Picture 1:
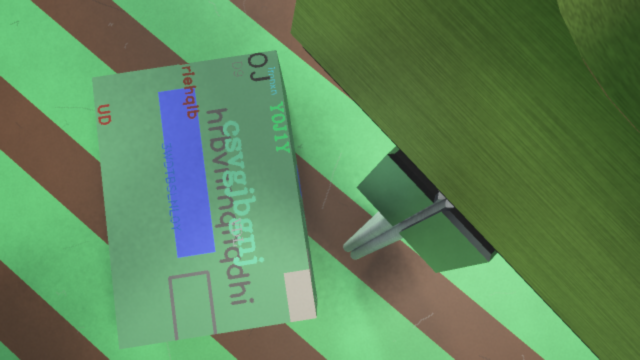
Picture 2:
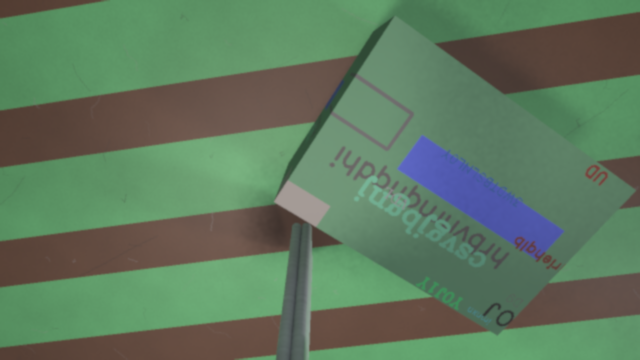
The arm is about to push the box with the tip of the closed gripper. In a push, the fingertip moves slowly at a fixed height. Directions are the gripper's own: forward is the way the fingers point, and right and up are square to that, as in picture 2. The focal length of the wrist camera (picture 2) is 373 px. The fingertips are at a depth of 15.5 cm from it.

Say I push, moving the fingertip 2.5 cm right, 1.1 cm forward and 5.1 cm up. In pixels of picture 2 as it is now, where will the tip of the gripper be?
[366, 116]

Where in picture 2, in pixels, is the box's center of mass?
[431, 174]

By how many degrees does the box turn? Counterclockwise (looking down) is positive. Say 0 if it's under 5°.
-39

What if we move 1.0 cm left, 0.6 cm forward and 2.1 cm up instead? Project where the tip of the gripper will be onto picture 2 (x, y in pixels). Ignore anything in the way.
[277, 194]
